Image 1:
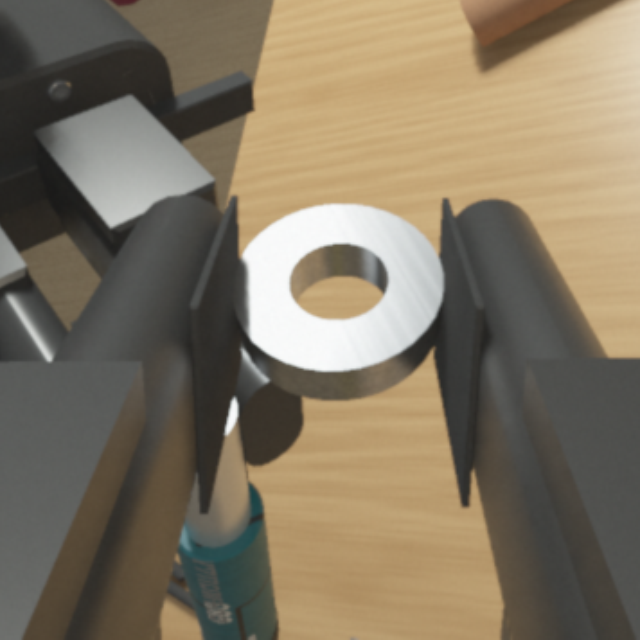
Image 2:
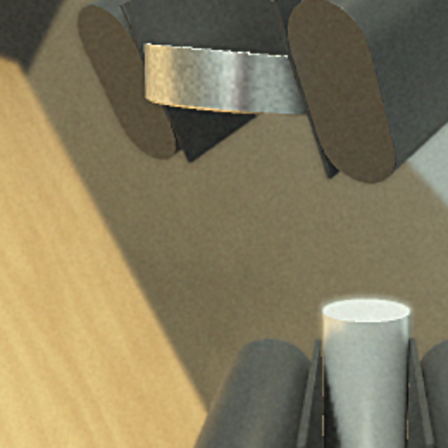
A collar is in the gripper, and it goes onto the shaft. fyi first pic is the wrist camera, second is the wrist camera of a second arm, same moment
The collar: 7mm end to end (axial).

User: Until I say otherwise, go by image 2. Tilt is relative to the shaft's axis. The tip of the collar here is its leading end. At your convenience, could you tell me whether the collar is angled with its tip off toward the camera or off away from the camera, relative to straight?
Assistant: Away
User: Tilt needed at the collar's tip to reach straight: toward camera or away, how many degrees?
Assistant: Toward, 2°
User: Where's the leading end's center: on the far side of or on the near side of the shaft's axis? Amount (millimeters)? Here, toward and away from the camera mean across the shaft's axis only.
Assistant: 14.6 mm to the far side
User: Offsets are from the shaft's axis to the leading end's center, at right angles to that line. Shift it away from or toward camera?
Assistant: Toward
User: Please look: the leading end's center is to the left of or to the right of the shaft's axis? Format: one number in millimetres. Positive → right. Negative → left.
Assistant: -15.7
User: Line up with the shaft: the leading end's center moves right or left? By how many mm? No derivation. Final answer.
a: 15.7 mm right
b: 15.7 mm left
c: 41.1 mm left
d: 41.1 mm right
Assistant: a
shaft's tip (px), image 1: (196, 413)
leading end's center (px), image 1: (341, 313)
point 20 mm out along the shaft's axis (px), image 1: (180, 335)
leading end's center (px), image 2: (247, 106)
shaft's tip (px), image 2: (366, 309)
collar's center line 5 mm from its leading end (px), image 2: (247, 69)
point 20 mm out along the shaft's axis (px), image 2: (367, 158)
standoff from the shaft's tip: 25.4 mm
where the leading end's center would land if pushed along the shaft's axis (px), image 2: (253, 284)
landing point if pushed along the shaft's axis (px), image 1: (339, 415)
